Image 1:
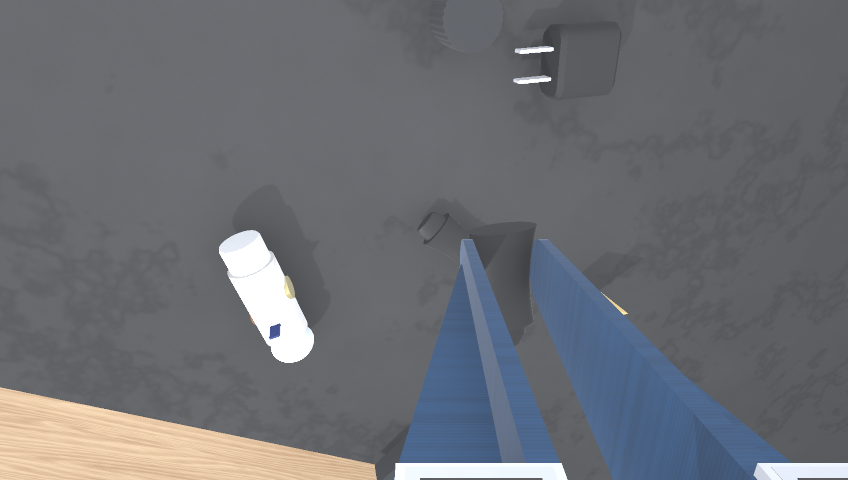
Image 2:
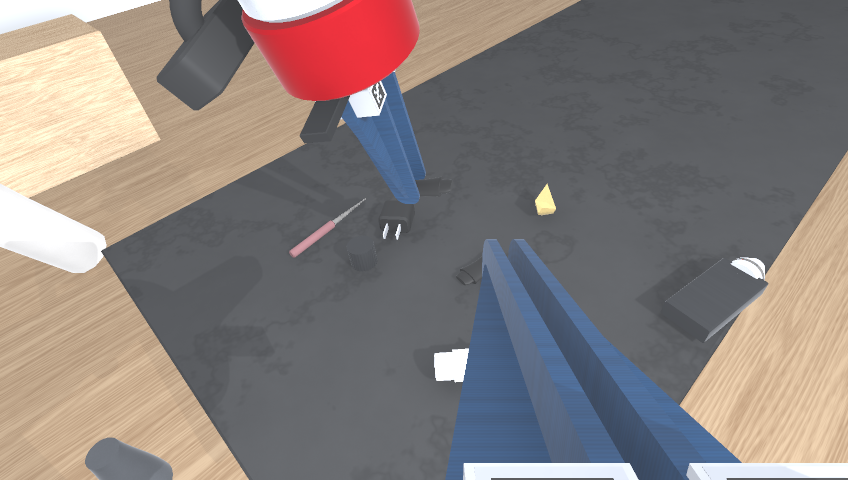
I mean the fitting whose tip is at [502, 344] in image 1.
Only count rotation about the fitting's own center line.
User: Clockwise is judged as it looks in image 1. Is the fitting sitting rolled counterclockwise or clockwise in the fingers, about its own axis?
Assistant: counterclockwise
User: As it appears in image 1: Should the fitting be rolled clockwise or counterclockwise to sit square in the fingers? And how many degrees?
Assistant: clockwise, 13°
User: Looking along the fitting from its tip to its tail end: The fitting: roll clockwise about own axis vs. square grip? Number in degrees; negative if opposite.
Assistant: +13
